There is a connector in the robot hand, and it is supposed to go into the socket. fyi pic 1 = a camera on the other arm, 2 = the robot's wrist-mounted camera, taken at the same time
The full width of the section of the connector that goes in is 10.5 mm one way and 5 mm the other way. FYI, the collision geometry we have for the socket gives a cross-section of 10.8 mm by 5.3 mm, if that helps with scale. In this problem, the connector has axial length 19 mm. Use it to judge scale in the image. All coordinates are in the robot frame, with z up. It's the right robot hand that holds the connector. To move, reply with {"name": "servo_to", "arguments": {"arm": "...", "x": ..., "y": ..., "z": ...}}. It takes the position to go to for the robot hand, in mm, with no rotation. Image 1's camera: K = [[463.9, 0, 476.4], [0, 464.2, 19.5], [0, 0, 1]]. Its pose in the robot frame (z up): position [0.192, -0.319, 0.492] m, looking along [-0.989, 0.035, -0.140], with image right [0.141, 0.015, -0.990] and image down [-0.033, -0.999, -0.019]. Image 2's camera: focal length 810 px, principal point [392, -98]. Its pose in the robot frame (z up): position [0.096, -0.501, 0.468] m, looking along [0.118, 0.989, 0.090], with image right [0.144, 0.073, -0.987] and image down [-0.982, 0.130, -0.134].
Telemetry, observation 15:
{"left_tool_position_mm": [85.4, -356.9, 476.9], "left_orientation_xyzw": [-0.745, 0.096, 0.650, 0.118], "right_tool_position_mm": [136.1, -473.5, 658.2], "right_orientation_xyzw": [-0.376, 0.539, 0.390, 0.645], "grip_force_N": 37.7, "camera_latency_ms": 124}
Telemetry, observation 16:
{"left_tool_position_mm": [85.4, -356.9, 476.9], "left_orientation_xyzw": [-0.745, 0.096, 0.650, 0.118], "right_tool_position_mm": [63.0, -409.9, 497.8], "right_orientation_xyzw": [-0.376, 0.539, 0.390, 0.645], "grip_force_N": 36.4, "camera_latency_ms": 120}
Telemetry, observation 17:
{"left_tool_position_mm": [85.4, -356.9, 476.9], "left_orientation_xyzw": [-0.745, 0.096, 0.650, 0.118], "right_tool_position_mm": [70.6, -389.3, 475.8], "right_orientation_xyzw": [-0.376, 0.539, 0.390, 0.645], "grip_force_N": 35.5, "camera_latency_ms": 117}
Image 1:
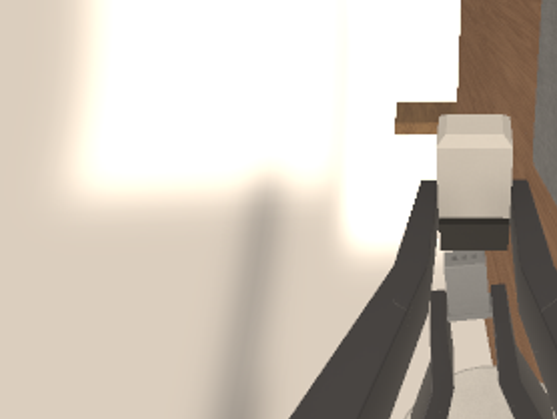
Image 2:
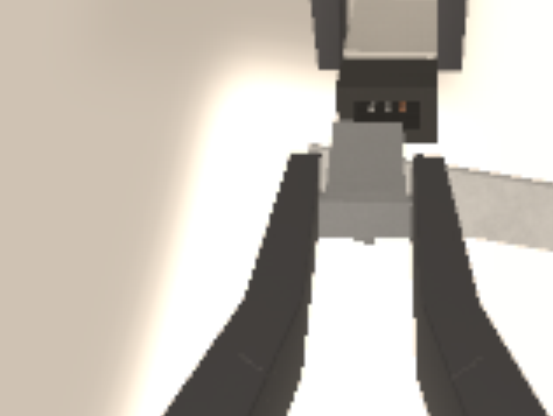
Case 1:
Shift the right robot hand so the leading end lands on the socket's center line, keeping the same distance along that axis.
{"name": "servo_to", "arguments": {"arm": "right", "x": 69.5, "y": -388.5, "z": 473.2}}

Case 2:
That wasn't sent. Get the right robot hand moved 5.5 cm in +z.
{"name": "servo_to", "arguments": {"arm": "right", "x": 70.6, "y": -389.3, "z": 530.8}}
